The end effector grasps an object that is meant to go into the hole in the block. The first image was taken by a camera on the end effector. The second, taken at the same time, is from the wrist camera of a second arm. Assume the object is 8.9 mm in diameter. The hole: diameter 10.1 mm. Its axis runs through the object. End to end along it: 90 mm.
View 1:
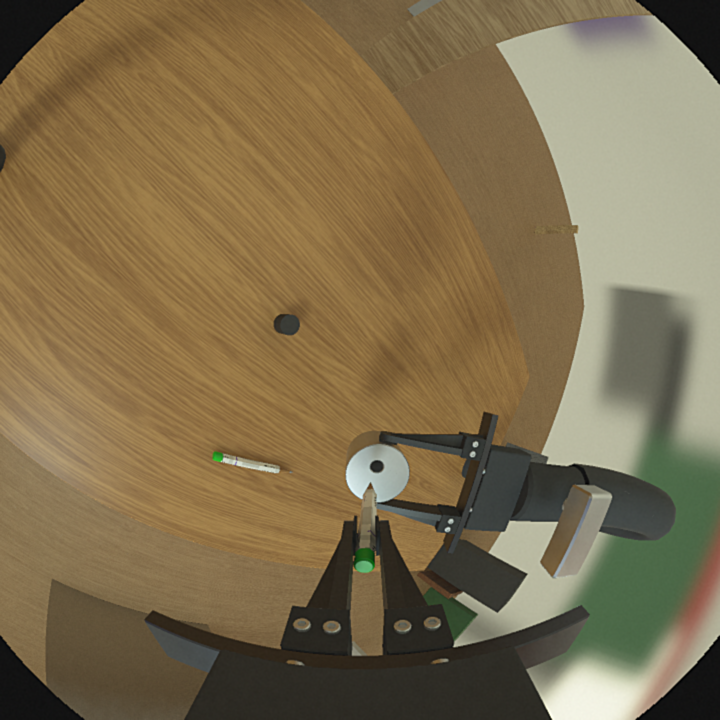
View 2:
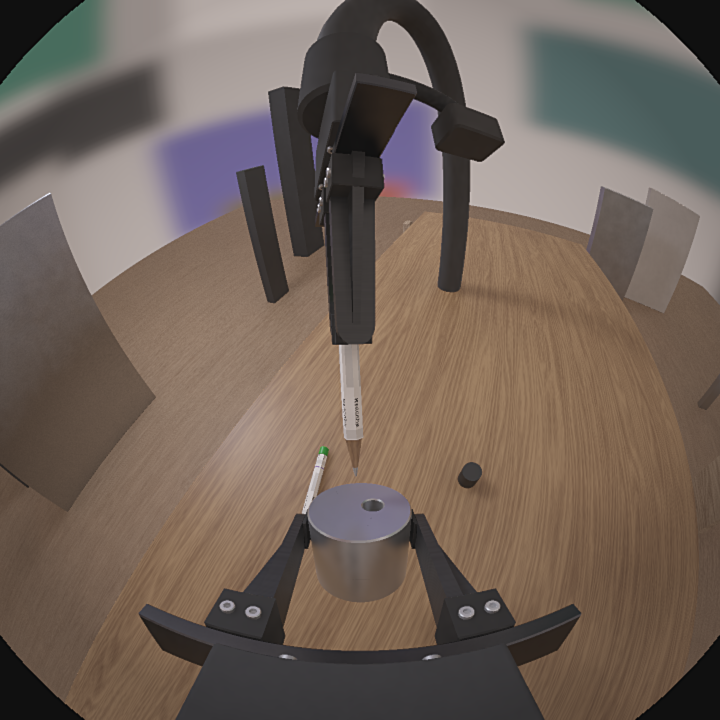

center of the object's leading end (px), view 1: (370, 482)
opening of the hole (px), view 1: (377, 466)
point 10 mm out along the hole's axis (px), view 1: (378, 471)
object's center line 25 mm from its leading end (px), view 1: (369, 498)
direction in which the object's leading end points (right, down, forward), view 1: [0.06, 0.01, 1.00]
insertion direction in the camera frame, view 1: [-0.03, 0.02, 1.00]
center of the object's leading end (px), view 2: (355, 476)
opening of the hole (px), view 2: (372, 504)
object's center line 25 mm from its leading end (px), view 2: (352, 425)
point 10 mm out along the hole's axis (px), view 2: (372, 487)
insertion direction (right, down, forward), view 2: [0.02, 0.99, 0.10]
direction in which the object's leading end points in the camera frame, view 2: [0.05, 1.00, 0.02]
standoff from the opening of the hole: 14.3 mm
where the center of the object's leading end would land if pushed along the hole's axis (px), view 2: (356, 500)
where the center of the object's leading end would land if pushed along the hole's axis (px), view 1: (369, 475)

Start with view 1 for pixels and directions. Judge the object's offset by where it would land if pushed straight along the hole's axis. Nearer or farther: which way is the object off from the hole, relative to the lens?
Farther

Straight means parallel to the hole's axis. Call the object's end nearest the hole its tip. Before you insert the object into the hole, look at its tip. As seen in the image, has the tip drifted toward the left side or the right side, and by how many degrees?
The right side, 5.2 degrees
